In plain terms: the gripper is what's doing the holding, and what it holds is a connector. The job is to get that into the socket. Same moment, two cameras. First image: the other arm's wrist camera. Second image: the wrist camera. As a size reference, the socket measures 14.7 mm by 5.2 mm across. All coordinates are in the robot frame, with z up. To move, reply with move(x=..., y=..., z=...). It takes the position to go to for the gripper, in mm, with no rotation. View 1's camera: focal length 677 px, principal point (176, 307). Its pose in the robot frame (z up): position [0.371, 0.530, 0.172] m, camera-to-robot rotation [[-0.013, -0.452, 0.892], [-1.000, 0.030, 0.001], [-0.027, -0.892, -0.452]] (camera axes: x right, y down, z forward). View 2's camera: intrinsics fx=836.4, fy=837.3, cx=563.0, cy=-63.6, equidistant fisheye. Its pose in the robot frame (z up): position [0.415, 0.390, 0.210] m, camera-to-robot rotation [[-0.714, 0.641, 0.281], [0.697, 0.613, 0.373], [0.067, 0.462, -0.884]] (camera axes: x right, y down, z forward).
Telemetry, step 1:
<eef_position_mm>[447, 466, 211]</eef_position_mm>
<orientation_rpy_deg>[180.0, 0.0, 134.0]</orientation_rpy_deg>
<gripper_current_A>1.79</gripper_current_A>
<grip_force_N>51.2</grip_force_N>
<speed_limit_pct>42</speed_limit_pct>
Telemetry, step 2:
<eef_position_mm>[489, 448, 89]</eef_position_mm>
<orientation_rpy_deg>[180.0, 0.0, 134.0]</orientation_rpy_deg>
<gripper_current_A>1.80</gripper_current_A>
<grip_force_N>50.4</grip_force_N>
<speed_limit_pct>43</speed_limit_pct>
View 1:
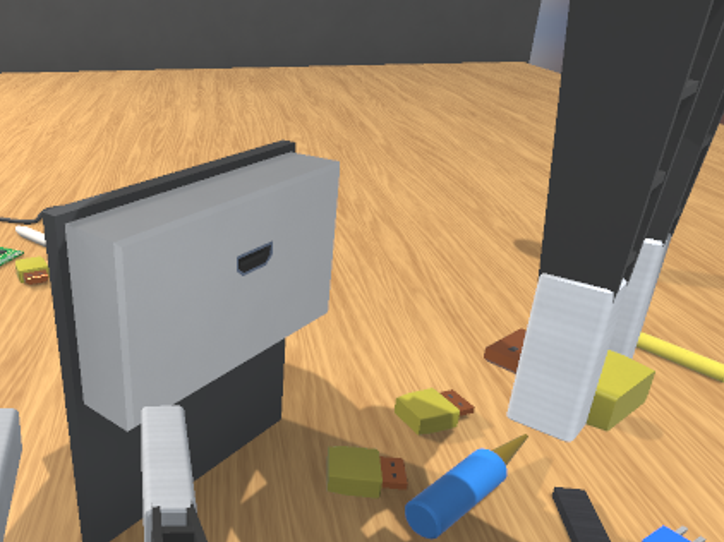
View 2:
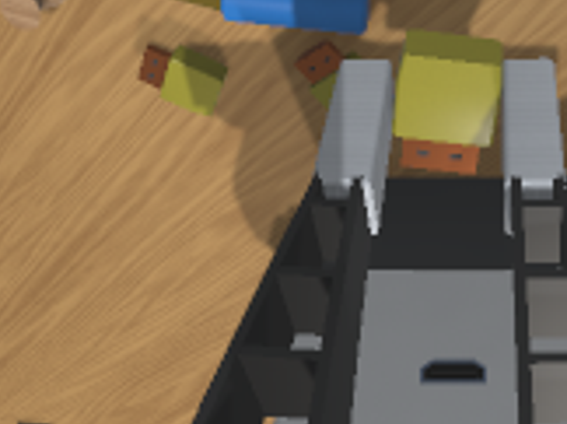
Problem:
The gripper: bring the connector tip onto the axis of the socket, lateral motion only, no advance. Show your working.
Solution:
Now at [489, 448, 89]
Move by [1, -1, 0]
x: 489 + 1 = 490
y: 448 - 1 = 447
z: 89 + 0 = 89
Answer: move(x=490, y=447, z=89)
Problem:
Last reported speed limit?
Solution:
43%
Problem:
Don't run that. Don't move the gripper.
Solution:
move(x=489, y=448, z=89)
